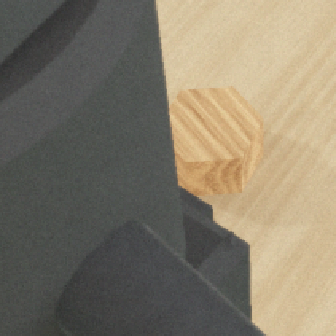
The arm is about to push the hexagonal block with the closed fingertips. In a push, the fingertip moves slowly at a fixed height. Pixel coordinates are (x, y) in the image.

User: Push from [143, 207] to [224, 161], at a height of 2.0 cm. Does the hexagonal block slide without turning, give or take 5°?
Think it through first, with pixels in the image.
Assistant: In the image, it goes mostly right.
The center of mass is at [211, 141]. Projected to the push's height, it's at [211, 136].
The push's line passes below the center of mass.
Pushing right, below the center of mass, turns it counterclockwise.
Answer: No.
